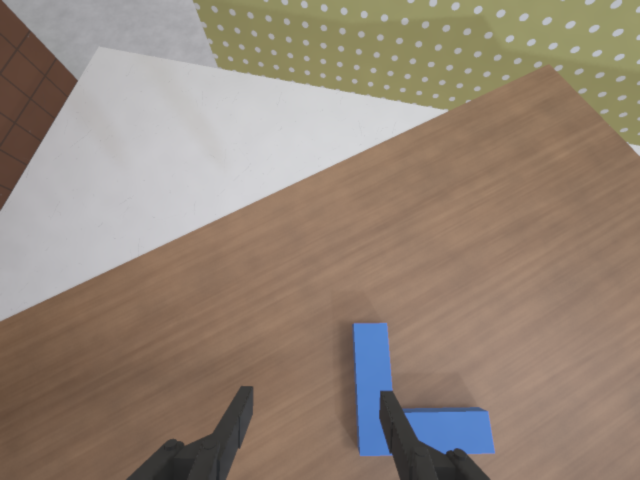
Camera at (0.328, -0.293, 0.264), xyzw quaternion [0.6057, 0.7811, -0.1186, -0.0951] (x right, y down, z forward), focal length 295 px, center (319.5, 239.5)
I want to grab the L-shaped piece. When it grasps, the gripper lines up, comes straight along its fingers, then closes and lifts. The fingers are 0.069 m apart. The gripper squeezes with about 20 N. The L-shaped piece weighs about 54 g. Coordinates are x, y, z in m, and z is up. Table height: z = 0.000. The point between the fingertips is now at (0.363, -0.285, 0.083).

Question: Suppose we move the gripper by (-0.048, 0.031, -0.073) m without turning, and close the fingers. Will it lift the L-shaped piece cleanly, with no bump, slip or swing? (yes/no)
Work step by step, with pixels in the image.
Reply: Open fingertips: (326, 328) and (410, 330)
Their height above the table: 0.011 m
Way in: clear.
The fingers overlap it by 0.006 m from their tips.
Width at the pads: 0.027 m
Once gripped, the pads press on it head-on.
Weight: about 54 g
Center of mass: (401, 403)
The pads can hold that.
Answer: yes
